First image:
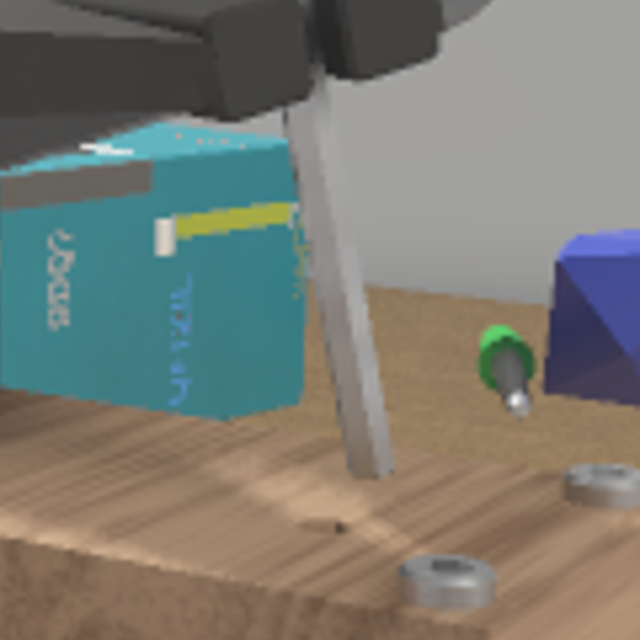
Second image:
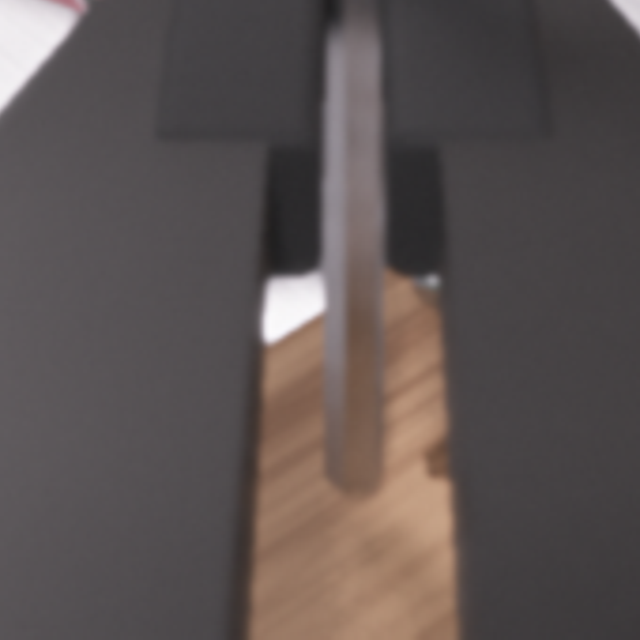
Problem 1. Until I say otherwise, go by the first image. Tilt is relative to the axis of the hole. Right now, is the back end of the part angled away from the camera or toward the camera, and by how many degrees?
Toward the camera, 7 degrees
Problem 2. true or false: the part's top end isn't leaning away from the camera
true
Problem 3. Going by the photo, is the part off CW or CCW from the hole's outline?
It's off 19° CW.
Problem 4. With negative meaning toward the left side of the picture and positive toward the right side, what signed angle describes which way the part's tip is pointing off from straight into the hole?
+12°
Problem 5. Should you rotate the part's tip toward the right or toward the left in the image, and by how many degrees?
Toward the left, 12°
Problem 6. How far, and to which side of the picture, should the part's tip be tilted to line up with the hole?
12° to the left
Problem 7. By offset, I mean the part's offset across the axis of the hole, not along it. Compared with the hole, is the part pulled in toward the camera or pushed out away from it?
Pushed out
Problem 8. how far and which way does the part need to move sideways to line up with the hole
4 mm left
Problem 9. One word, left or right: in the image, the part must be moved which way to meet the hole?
left
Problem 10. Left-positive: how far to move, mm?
4 mm
